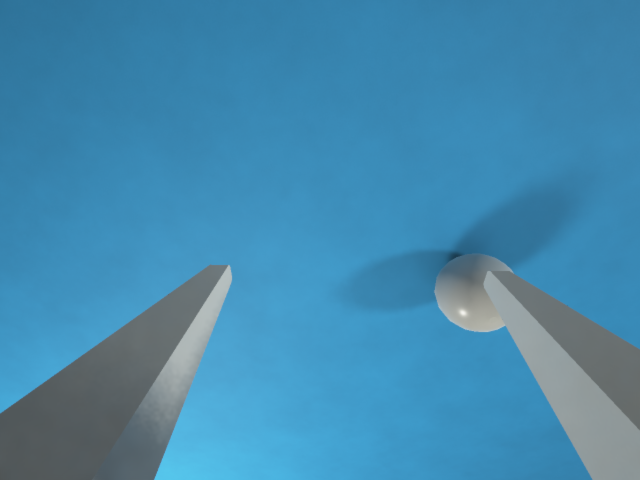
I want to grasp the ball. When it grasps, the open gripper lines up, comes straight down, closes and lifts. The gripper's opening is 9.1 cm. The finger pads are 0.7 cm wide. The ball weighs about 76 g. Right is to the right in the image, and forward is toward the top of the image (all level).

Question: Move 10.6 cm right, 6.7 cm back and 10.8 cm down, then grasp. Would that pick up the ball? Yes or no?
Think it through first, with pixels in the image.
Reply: Open fingertips: (420, 262) and (541, 264)
Their height above the table: 3.1 cm
Way in: clear.
The fingers overlap it by 1.8 cm from their tips.
They meet a corner or a slope.
That's too steep for friction to hold.
Answer: No

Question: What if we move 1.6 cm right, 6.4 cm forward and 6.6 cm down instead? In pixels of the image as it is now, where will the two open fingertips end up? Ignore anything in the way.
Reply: (287, 66) and (496, 67)

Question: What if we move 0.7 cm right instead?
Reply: (249, 272) and (505, 277)

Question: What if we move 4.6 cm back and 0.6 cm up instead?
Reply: (242, 369) and (461, 376)

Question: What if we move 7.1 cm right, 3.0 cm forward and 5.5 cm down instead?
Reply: (408, 152) and (610, 154)
